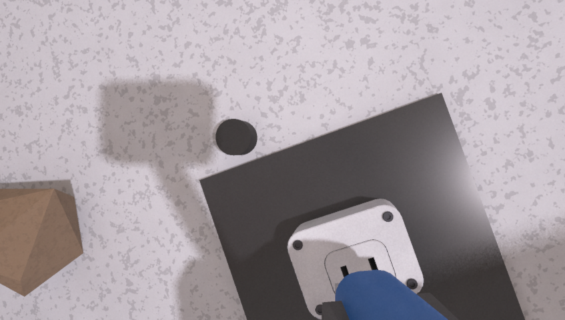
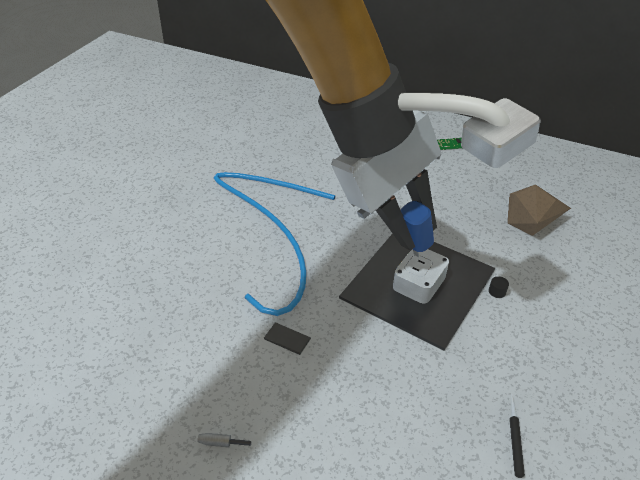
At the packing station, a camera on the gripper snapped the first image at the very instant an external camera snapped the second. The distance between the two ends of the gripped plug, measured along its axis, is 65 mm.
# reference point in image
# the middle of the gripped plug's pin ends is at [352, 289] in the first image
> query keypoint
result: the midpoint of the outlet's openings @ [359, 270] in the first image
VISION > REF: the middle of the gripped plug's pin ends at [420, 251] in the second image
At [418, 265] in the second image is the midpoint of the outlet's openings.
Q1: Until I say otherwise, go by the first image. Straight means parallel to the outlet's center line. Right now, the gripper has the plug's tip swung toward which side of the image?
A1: Left
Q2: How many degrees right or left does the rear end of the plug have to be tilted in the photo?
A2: 17° left.
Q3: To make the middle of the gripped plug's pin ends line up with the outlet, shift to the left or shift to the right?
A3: Right
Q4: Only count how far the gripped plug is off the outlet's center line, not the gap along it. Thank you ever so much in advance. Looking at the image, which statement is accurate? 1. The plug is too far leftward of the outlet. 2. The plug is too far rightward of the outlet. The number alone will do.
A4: 1
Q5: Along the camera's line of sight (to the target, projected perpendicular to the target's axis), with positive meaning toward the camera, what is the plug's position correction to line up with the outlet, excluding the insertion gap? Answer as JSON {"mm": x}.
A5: {"mm": 3.0}
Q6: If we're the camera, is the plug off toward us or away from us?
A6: away from us
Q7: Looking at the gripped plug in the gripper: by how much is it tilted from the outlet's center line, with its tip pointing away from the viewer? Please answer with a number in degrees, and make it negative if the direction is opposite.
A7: -1
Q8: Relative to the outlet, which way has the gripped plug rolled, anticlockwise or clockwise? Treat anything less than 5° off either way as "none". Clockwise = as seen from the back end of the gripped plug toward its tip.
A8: Clockwise
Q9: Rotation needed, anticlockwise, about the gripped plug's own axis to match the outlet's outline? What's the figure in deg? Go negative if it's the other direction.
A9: +17
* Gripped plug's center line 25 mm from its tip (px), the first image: [374, 315]
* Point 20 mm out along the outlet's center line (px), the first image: [360, 285]
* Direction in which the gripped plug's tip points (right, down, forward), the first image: [-0.12, -0.03, 0.99]
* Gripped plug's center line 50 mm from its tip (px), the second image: [416, 221]
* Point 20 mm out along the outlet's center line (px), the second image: [421, 251]
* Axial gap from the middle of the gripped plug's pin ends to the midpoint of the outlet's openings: 15.7 mm
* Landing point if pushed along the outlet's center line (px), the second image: [418, 262]
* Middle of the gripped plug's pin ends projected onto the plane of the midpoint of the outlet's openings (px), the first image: [351, 276]
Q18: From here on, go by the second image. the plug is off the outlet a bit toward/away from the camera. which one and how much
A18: away, 4.6 mm
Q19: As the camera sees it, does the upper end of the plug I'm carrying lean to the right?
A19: No
